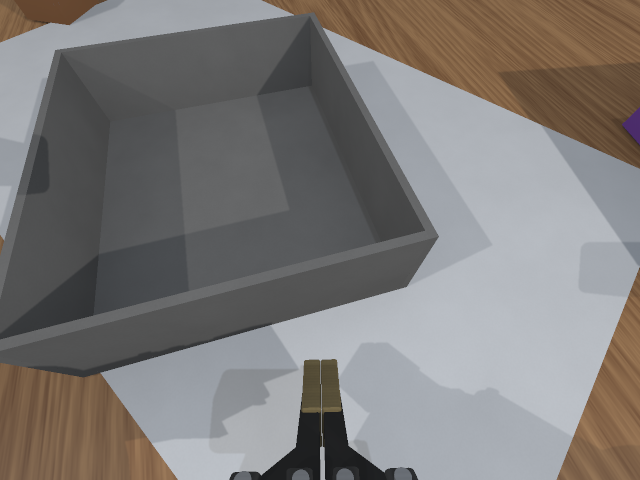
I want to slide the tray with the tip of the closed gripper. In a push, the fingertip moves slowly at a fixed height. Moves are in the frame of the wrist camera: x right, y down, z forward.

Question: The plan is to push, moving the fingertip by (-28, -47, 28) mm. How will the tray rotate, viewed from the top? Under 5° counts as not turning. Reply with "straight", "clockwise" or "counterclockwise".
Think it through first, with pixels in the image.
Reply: The push goes from (320, 377) to (263, 257).
In the image, it goes mostly up.
The center of mass is at (224, 172). Projected to the push's height, it's at (222, 168).
The push's line passes through the center of mass.
Pushing up, through the center of mass, slides it with almost no turn.
Answer: straight

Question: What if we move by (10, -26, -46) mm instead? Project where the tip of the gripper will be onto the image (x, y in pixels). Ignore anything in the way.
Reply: (358, 356)

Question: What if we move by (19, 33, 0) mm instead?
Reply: (366, 457)
